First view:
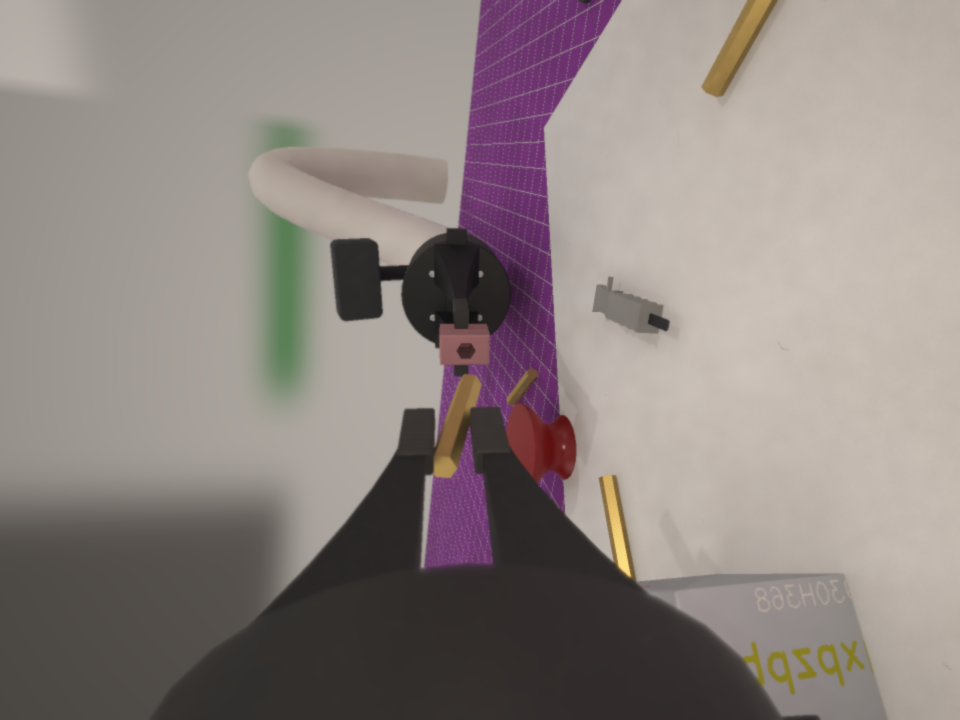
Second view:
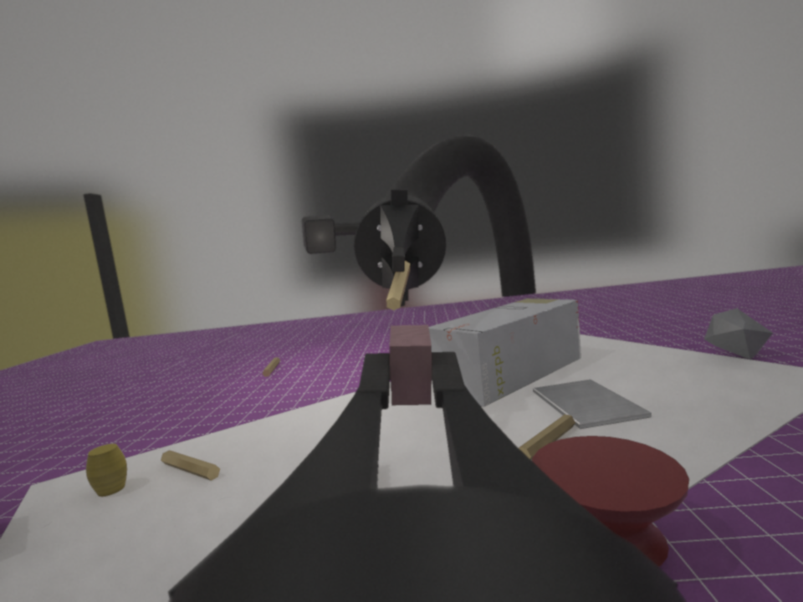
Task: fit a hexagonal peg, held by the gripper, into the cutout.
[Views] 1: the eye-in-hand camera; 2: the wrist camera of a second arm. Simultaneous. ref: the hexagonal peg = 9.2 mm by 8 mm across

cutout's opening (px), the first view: (466, 350)
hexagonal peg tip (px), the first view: (470, 383)
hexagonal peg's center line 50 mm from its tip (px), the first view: (444, 461)
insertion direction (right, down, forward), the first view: [-0.06, -0.33, 0.94]
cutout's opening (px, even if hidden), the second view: (410, 353)
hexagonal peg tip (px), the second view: (393, 303)
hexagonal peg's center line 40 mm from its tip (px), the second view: (401, 274)
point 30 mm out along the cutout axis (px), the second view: (409, 328)
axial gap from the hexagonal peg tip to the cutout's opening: 68.6 mm
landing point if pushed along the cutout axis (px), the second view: (390, 351)
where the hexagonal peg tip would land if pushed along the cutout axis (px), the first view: (463, 334)

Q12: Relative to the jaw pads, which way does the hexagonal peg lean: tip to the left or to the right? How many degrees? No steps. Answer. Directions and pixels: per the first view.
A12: right, 12 degrees

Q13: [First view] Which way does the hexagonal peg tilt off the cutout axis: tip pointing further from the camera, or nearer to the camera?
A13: nearer

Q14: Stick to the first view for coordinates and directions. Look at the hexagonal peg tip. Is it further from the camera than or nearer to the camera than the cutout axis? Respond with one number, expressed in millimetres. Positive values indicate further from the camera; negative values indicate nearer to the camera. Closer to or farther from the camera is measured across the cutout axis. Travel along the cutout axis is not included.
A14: -9.0

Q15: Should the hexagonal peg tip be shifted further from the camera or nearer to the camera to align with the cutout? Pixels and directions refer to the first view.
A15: further
